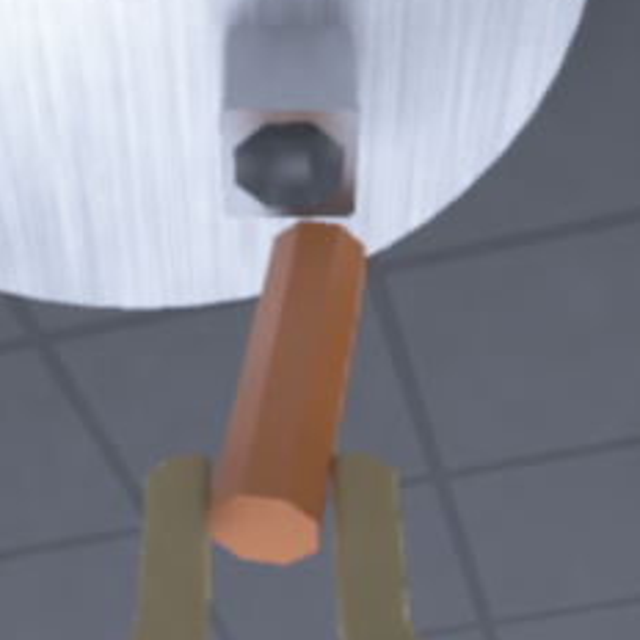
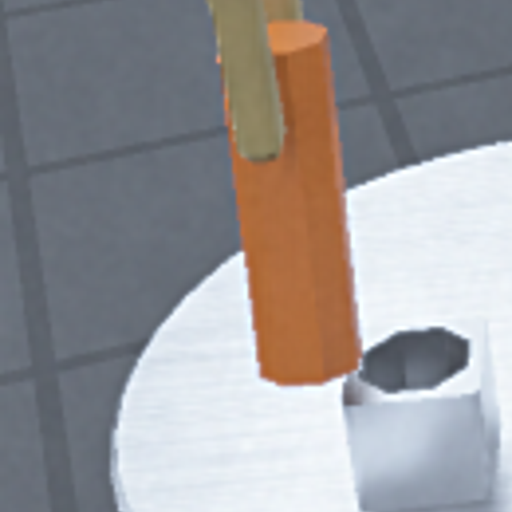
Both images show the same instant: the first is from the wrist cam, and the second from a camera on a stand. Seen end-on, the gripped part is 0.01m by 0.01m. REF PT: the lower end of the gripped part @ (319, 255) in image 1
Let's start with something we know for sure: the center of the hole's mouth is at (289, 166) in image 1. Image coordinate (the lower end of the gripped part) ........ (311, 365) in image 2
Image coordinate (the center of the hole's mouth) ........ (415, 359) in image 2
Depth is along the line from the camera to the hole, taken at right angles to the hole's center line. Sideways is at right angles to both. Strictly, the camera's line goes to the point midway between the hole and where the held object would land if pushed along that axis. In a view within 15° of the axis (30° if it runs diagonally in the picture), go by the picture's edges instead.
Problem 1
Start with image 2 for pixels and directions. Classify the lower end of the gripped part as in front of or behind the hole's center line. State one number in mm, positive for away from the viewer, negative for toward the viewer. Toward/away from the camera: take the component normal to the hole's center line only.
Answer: -1.2
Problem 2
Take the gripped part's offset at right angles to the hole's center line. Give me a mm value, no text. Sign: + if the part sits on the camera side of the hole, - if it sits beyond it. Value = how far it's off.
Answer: 1.2
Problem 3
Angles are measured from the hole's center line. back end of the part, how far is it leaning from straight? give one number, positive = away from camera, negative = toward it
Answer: +9°
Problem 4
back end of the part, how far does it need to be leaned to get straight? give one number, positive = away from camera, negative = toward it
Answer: -9°
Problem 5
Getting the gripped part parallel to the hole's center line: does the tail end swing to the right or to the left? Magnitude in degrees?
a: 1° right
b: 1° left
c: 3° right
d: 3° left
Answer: d
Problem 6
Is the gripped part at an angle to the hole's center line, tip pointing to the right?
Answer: No
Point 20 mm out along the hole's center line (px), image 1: (292, 304)
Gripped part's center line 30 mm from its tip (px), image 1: (275, 470)
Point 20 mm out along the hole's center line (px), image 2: (391, 205)
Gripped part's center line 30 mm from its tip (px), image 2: (280, 102)
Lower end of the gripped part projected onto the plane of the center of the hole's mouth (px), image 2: (315, 387)
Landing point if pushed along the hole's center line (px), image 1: (318, 236)
